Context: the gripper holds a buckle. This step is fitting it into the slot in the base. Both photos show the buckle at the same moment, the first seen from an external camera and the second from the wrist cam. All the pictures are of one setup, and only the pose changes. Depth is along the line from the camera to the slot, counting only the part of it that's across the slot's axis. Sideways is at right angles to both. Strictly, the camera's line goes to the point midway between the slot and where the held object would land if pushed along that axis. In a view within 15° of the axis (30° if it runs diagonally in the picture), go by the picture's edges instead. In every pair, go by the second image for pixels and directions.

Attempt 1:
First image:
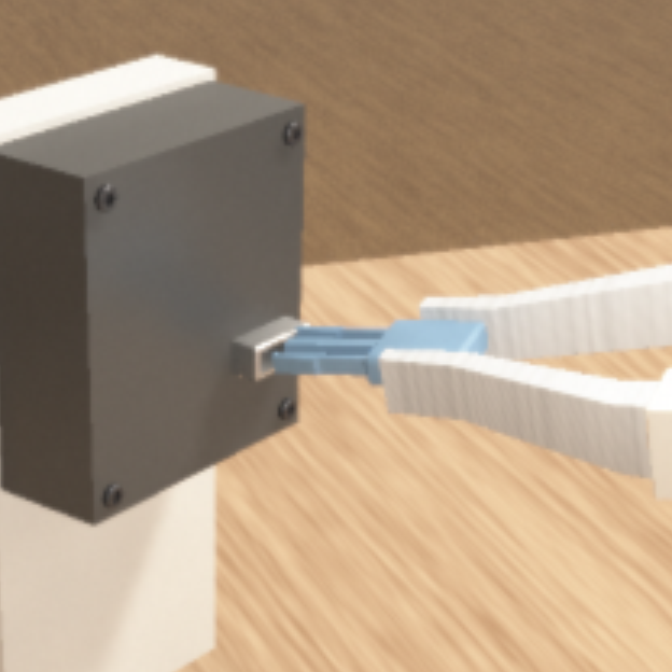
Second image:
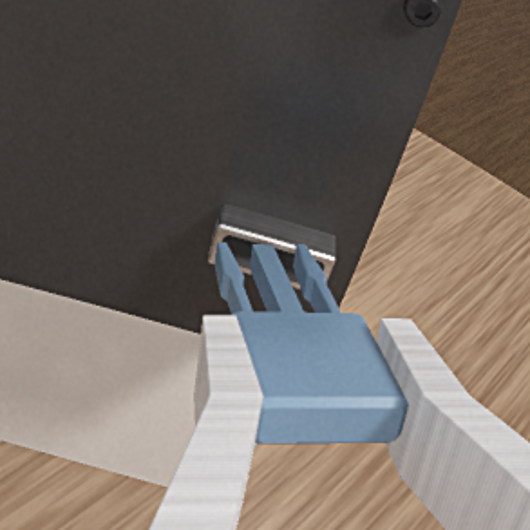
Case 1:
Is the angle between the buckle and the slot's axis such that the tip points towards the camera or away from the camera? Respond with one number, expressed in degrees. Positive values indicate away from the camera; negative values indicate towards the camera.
7
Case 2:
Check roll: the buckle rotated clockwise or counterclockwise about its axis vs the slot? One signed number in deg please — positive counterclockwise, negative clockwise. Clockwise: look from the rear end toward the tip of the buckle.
9
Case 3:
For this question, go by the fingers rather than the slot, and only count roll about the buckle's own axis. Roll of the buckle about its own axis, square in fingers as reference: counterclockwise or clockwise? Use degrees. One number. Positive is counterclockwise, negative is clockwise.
0

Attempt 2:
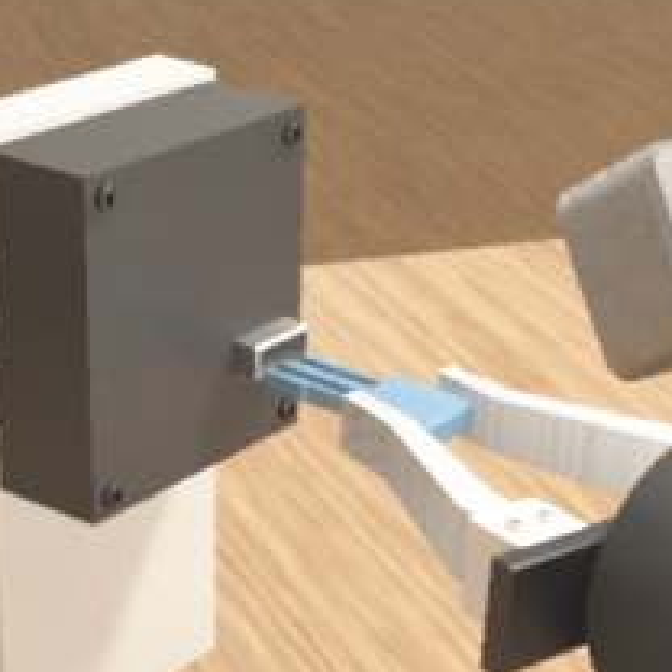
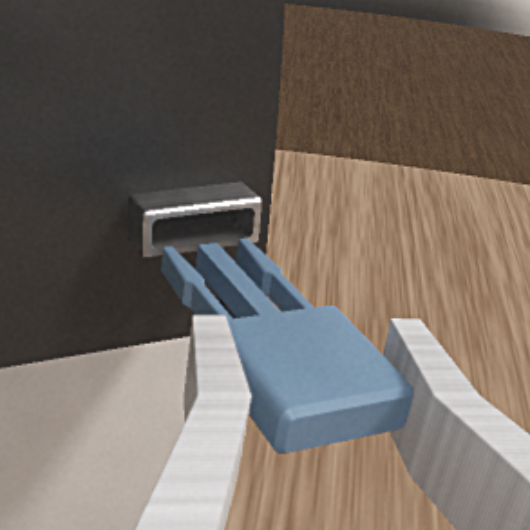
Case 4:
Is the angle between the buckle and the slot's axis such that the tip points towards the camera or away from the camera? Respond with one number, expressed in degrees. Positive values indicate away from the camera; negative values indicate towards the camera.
-2
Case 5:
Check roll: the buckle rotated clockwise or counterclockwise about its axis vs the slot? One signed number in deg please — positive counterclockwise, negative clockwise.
-2
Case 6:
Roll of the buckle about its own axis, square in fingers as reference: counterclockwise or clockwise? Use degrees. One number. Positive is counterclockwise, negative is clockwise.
0

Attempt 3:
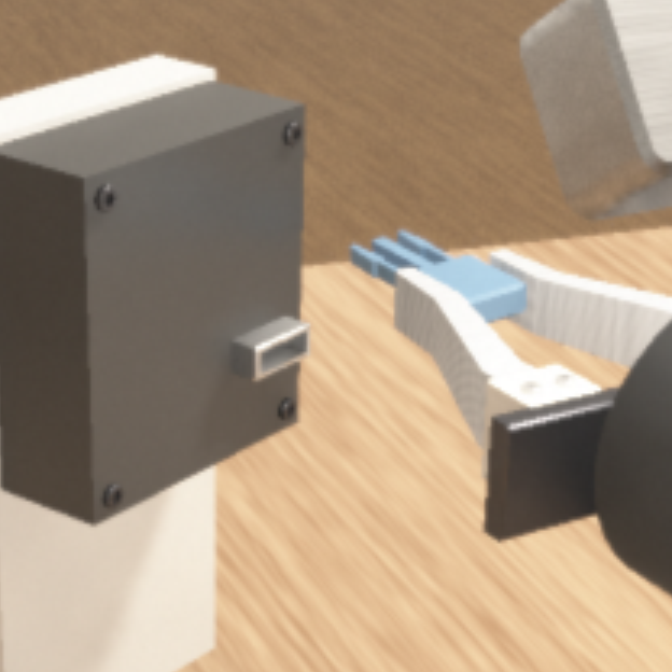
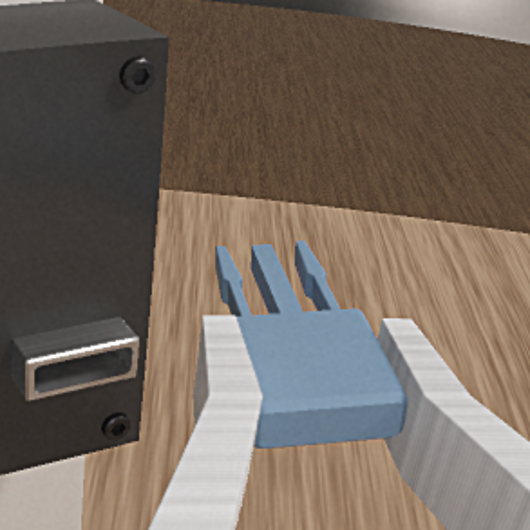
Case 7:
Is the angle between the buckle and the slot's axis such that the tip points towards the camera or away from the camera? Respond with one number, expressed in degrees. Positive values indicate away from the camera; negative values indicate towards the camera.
14
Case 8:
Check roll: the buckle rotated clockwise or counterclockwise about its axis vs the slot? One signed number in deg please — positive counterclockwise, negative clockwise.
5
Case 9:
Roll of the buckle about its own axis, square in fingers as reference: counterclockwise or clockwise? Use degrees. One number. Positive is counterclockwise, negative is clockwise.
5
